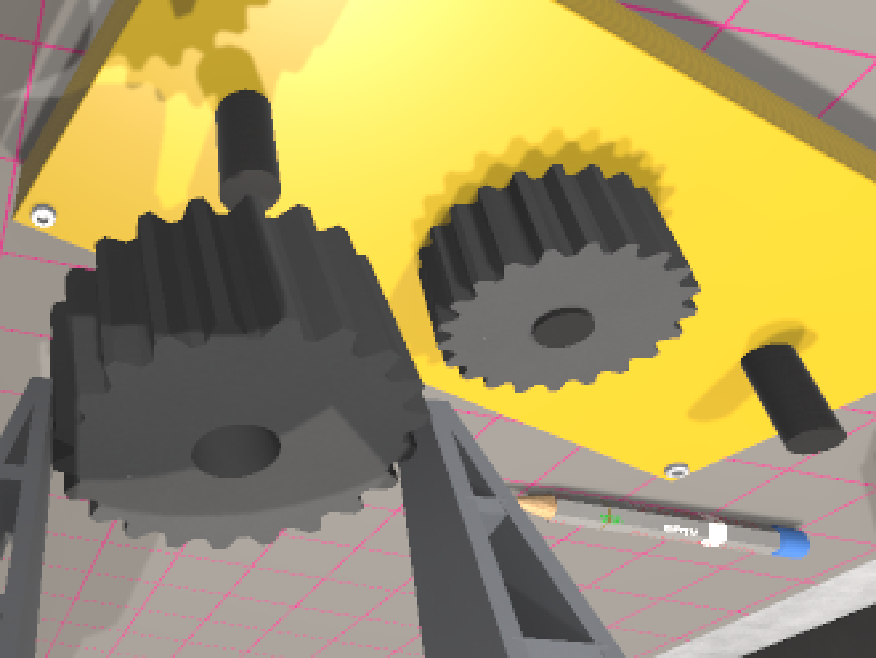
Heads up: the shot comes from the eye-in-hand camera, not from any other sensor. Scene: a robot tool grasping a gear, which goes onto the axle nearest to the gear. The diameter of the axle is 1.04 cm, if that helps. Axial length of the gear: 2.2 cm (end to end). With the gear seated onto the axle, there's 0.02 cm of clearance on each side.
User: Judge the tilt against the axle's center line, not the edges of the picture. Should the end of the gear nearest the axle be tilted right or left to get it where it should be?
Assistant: right
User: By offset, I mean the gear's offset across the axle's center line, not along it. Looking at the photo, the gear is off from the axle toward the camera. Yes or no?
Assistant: Yes
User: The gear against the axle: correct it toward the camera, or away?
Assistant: away
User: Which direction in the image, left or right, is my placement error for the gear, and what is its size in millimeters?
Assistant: Left, 7.3 mm
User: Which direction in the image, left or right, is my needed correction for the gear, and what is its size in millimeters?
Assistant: Right, 7.3 mm
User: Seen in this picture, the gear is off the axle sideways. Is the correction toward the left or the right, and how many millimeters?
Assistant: Toward the right, 7.3 mm
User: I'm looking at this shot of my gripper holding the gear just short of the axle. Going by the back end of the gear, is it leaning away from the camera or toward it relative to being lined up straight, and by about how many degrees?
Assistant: Toward the camera, 4°
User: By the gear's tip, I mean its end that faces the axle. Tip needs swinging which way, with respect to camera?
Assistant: Toward the camera.
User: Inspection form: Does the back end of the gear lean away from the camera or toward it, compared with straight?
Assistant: The back end leans 4° toward the camera.
